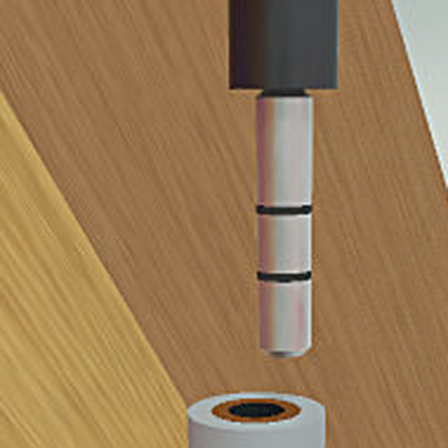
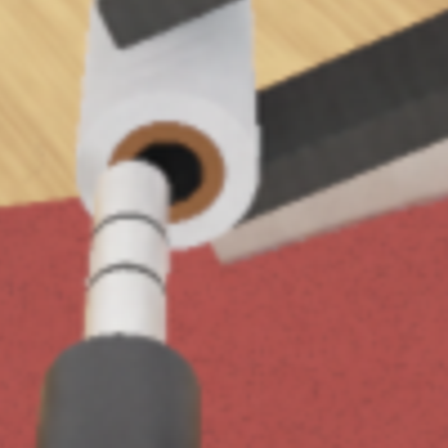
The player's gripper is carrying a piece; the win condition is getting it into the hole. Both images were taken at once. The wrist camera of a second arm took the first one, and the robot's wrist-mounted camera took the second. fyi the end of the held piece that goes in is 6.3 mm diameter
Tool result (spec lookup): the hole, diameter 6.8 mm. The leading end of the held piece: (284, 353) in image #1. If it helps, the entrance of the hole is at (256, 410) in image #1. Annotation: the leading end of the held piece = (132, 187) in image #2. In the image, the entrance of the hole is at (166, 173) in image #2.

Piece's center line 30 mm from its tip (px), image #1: (283, 89)
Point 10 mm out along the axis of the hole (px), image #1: (255, 327)
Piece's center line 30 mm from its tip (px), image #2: (121, 398)
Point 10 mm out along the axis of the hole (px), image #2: (164, 233)
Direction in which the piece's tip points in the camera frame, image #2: [0.05, -0.62, 0.78]
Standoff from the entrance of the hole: 6.5 mm
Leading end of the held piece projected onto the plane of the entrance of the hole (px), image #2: (134, 149)
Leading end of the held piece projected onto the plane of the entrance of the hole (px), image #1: (284, 406)
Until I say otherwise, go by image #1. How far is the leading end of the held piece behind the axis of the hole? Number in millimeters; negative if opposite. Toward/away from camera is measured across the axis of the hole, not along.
1.7
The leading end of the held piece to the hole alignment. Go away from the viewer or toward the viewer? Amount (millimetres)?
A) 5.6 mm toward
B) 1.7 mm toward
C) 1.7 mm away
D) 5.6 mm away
B
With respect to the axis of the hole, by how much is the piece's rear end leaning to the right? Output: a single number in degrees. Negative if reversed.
0
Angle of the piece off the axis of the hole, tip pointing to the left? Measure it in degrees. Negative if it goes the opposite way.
0
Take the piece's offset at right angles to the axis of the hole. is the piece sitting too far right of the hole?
yes
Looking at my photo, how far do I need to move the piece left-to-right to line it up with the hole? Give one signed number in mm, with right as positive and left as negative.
-3.4 mm
